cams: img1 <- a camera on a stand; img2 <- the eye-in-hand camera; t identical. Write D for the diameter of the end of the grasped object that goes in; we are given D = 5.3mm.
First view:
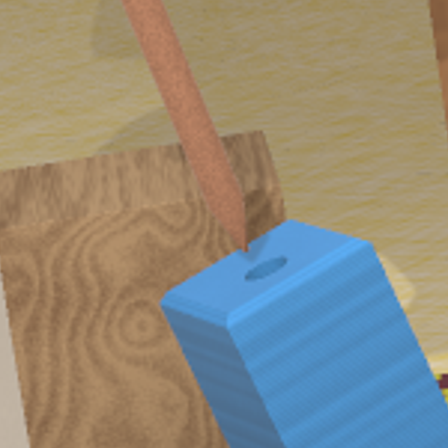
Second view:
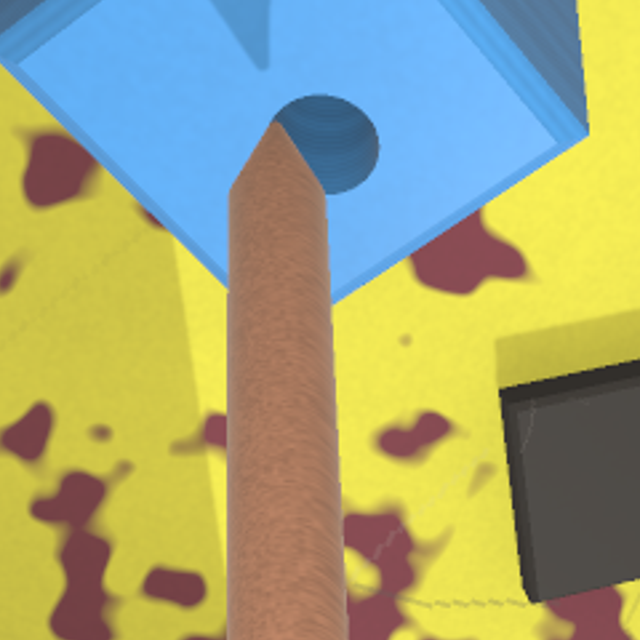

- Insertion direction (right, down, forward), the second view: [-0.07, -0.71, 0.70]
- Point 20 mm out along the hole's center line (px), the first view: (205, 143)
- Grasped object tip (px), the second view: (275, 127)
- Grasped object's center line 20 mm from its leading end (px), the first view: (193, 123)
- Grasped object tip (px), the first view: (246, 251)
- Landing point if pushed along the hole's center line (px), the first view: (253, 266)
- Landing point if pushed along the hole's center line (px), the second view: (277, 104)
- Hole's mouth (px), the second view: (322, 145)
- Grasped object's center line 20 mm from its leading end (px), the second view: (280, 334)
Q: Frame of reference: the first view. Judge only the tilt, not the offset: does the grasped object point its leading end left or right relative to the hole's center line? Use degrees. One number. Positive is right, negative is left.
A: -2.9
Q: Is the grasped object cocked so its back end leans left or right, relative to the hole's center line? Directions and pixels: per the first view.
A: Right
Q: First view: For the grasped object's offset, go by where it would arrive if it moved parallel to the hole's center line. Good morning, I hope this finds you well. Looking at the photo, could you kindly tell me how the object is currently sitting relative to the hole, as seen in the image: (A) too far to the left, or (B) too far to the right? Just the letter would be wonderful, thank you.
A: A
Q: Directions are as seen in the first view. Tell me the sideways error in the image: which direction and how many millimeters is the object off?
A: Left, 1.4 mm
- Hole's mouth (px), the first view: (266, 268)
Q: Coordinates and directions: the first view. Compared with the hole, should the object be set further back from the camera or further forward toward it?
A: Further forward
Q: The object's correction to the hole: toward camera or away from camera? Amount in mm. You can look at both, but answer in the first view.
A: Toward camera, 3.3 mm.
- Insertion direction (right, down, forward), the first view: [0.40, 0.87, 0.27]
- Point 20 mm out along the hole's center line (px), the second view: (312, 349)
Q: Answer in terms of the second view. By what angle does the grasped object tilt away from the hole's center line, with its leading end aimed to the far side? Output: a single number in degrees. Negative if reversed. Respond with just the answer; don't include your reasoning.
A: 0.5
